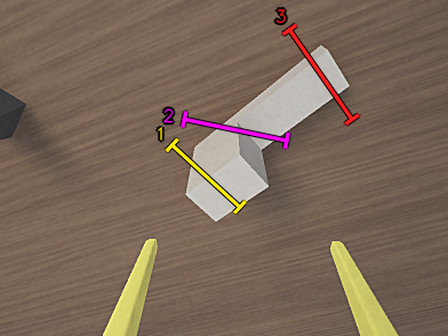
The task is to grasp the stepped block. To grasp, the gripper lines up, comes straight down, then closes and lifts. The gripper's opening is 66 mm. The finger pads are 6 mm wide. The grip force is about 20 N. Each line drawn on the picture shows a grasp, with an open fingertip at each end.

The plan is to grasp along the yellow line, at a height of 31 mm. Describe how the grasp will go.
It's held firmly, and lifts cleanly.
